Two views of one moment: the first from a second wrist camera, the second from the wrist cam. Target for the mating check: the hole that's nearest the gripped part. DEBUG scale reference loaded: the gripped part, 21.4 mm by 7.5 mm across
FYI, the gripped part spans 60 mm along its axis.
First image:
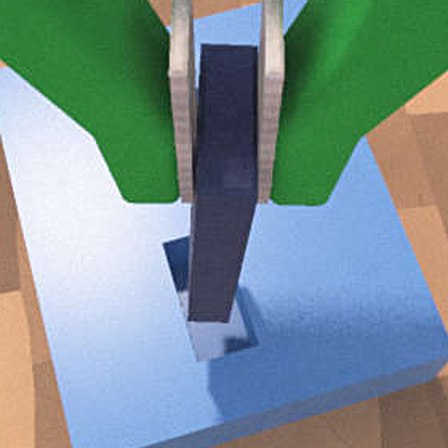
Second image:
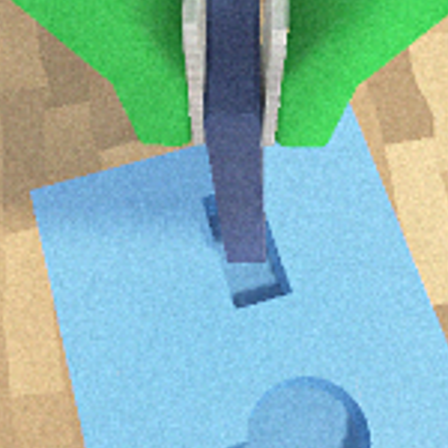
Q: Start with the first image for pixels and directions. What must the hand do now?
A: Tilt the gripped part's back end 3° to the left, pivoting on its tip. Twist it 18° anticlockwise, as seen from its back end. Then guide it straight in.

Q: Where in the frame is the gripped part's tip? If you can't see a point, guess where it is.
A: [208, 267]

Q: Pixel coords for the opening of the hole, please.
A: [209, 292]

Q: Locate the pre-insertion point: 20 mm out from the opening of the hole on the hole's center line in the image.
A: [208, 257]

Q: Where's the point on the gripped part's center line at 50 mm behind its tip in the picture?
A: [224, 150]

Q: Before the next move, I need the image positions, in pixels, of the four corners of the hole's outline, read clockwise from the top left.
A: [161, 242], [220, 226], [259, 345], [197, 363]

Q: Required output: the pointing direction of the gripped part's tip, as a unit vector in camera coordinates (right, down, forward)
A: [-0.03, 0.38, 0.93]

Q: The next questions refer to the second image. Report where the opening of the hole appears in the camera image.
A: [245, 244]

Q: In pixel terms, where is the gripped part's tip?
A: [246, 212]

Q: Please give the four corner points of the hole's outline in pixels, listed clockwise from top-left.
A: [200, 197], [254, 182], [292, 293], [235, 310]

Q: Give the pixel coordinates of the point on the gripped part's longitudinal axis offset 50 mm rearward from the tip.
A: [235, 88]

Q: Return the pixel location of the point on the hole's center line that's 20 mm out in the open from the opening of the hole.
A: [247, 213]

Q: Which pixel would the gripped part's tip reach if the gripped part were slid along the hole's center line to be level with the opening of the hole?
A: [244, 239]

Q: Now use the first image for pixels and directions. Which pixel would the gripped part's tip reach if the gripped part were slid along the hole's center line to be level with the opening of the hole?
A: [209, 297]

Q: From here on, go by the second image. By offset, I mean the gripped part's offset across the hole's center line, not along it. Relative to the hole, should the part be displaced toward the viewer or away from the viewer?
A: Toward the viewer

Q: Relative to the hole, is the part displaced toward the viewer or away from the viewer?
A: Away from the viewer
